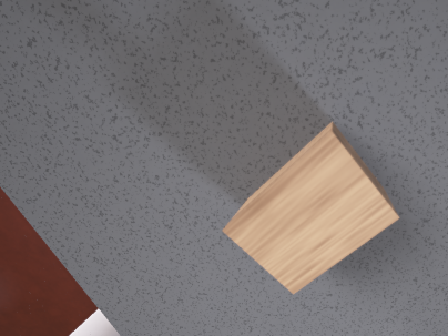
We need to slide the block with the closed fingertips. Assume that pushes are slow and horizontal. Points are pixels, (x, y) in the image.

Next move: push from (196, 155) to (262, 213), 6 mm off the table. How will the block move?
It slides, and turns counterclockwise by about 25° (seen from above).
